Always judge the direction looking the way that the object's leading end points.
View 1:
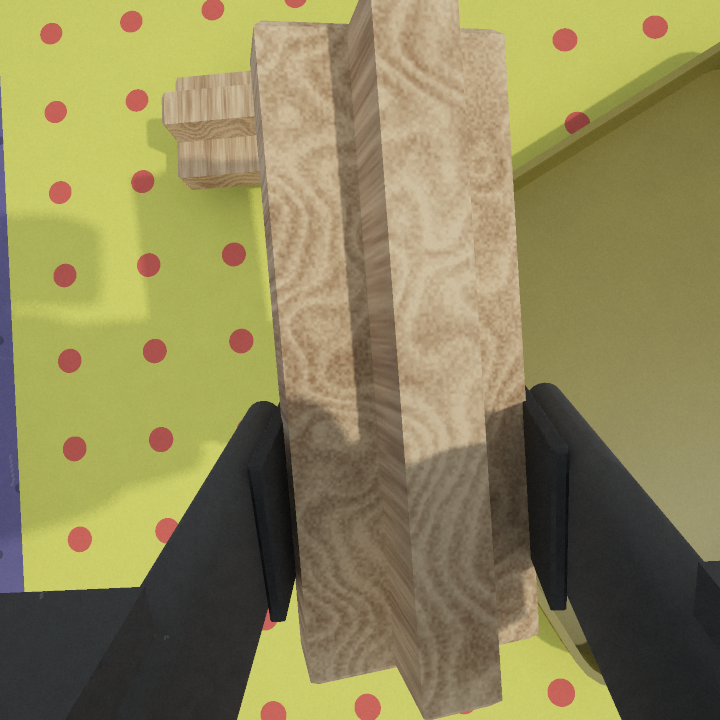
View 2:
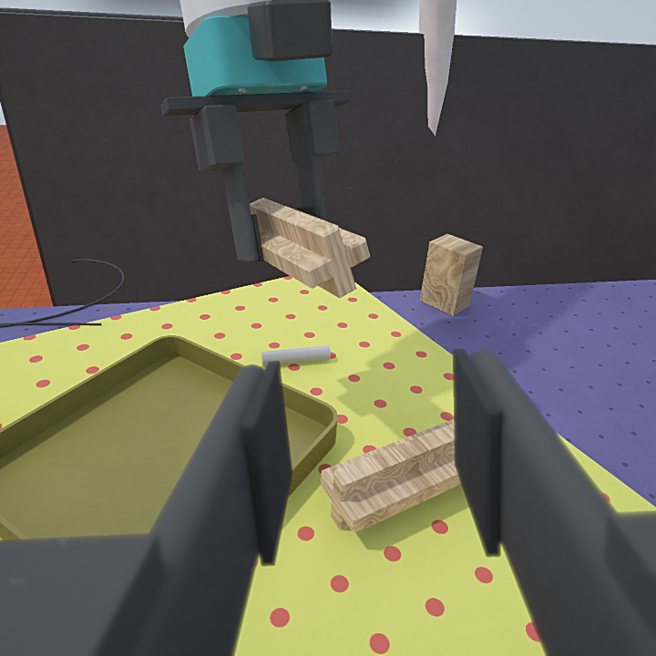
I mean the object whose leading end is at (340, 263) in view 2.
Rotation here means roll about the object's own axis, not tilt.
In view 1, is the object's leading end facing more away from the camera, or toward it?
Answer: Away
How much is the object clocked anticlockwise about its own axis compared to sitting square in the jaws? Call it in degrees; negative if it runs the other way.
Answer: -17
